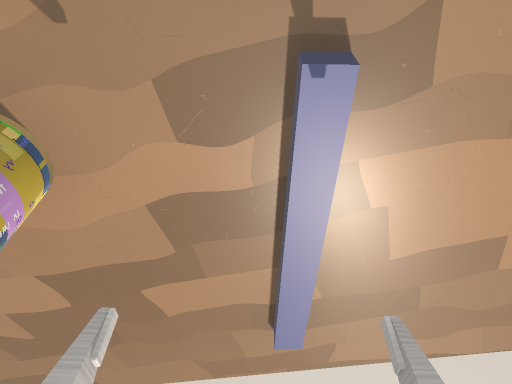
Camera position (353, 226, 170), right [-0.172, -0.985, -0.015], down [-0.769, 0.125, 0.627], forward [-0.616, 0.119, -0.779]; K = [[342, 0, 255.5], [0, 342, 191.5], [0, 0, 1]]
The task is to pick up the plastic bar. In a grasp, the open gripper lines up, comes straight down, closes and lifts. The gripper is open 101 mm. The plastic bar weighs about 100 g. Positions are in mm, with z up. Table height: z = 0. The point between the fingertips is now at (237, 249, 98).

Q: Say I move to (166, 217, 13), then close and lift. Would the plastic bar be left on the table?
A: No

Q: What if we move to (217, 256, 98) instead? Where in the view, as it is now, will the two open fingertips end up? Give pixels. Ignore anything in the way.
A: (122, 338) and (363, 345)

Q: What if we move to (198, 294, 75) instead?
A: (82, 320) and (277, 326)
